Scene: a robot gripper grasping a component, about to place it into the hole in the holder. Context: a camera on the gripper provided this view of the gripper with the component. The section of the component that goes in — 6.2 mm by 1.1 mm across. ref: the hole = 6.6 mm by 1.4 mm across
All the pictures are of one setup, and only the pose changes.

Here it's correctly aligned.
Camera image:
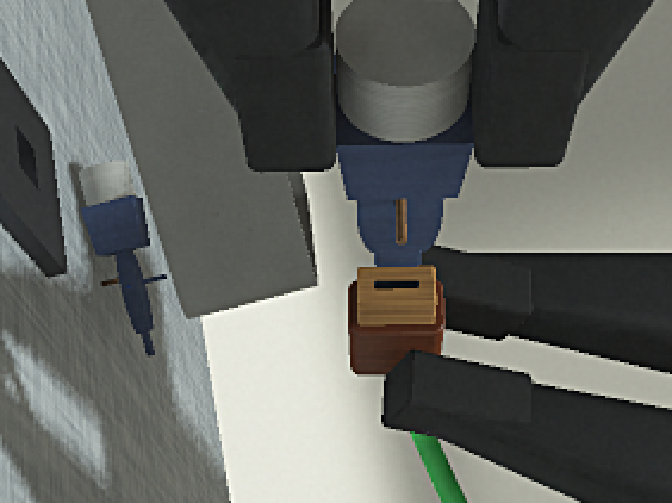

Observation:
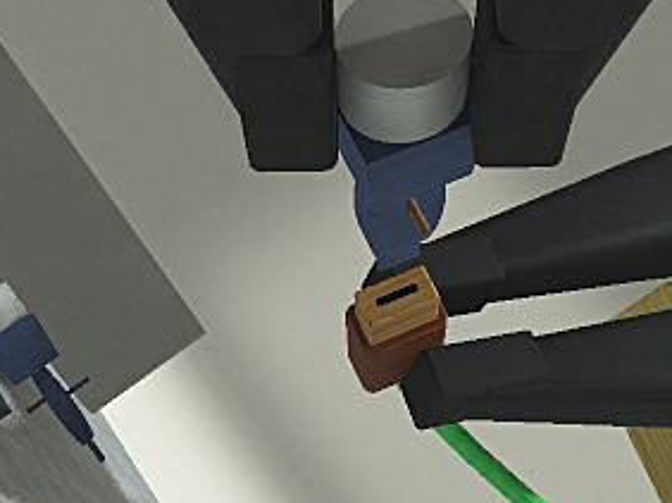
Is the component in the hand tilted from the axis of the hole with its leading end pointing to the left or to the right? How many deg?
Right, 0.1 deg
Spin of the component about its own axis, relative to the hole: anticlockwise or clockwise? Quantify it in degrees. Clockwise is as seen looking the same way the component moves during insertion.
0.0 deg
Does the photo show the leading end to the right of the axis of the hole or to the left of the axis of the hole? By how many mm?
0 mm
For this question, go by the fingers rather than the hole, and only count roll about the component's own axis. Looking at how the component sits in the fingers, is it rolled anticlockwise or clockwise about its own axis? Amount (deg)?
Anticlockwise, 23.3 deg
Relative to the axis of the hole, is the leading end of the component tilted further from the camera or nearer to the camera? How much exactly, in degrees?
Further, 0.4 deg
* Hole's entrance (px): [397, 294]

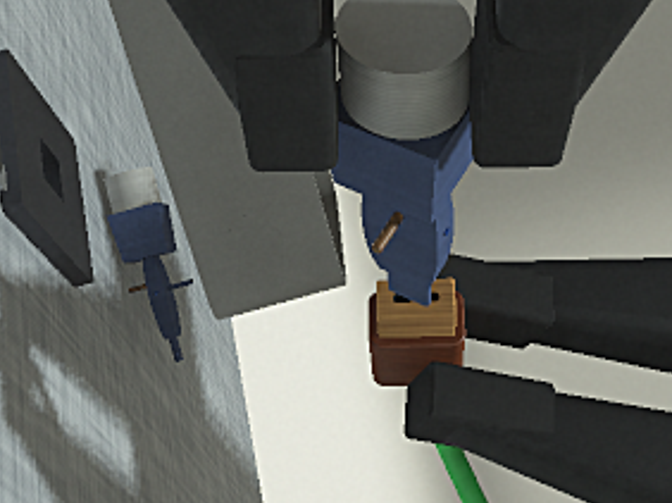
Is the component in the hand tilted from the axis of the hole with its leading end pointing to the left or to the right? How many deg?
Right, 0.1 deg
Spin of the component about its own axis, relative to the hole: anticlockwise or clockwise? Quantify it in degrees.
Clockwise, 30.1 deg
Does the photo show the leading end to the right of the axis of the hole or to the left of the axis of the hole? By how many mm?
Left, 1 mm
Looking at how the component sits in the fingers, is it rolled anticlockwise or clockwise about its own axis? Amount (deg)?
Clockwise, 30.3 deg
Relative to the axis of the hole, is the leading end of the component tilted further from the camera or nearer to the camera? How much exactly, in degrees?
Nearer, 7.6 deg
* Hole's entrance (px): [415, 297]

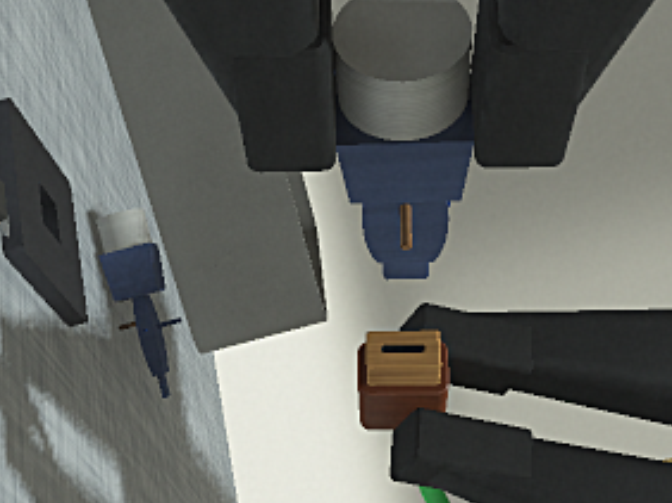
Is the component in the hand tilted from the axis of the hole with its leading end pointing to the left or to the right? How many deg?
Right, 1.3 deg
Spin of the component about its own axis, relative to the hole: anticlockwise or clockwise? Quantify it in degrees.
Clockwise, 0.3 deg
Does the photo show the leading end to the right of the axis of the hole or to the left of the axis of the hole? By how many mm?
0 mm
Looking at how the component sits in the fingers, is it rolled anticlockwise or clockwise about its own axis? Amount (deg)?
Clockwise, 0.4 deg
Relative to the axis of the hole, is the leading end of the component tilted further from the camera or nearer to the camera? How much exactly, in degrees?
Nearer, 1.9 deg
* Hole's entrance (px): [403, 348]

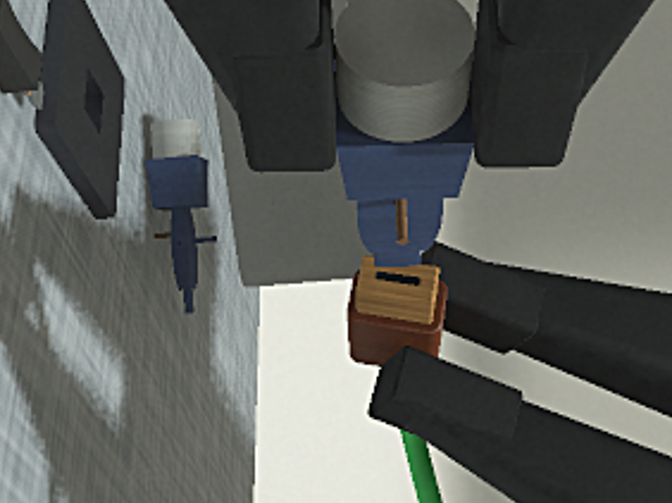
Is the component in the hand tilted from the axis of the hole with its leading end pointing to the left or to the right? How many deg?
0.0 deg
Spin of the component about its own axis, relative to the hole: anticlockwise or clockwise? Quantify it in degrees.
Anticlockwise, 11.9 deg
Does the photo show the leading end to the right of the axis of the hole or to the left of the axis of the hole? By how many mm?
0 mm
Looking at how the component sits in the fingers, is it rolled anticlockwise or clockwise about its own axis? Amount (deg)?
Anticlockwise, 0.8 deg
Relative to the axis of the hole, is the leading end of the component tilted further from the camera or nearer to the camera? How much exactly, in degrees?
0.0 deg
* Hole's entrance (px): [398, 278]
